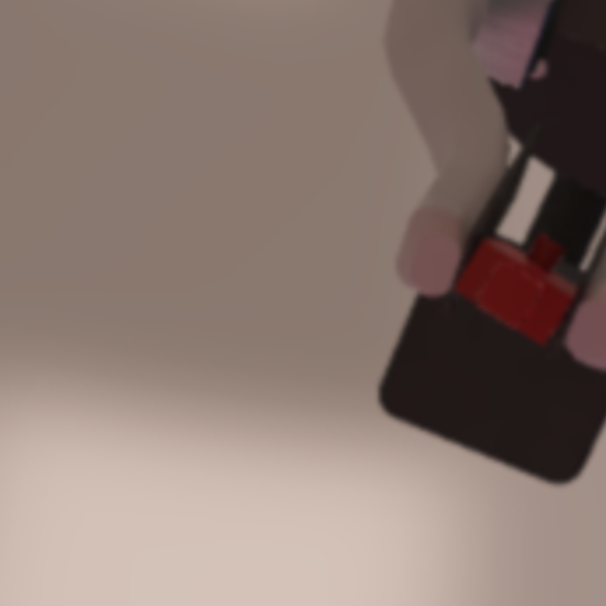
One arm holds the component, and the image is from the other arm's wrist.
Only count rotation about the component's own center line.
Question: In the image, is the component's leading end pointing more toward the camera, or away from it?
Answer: toward

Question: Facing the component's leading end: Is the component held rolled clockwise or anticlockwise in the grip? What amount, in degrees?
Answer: clockwise, 9°

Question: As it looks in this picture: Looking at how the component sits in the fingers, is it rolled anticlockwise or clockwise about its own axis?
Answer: clockwise
